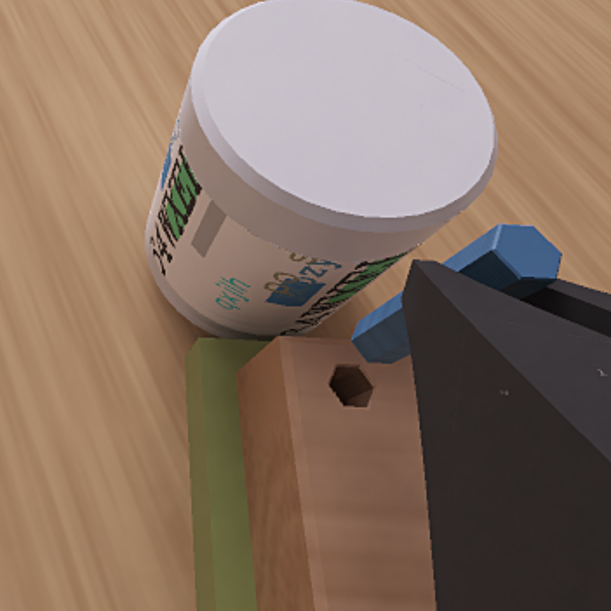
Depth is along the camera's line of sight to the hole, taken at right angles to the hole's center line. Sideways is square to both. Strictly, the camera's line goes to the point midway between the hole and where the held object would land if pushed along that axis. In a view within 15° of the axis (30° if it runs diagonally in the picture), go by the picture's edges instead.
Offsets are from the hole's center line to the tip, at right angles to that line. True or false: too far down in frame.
False

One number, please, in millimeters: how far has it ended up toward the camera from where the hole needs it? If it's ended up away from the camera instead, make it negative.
+1 mm

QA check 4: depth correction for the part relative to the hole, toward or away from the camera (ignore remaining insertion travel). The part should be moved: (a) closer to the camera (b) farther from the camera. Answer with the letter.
b

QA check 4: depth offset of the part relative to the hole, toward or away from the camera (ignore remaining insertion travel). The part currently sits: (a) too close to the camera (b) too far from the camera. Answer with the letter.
a
